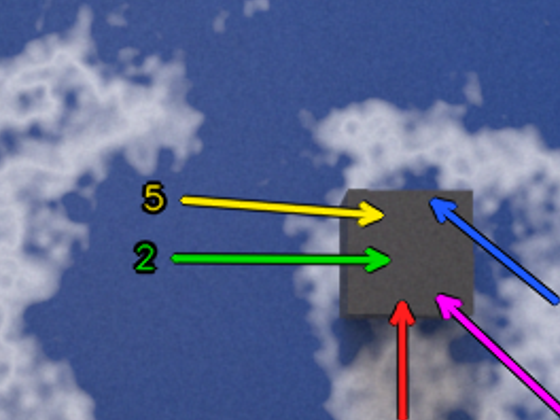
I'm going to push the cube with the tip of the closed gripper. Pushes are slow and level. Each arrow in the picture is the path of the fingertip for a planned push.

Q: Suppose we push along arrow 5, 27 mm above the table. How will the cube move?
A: It slides, and turns clockwise by about 25° (seen from above).
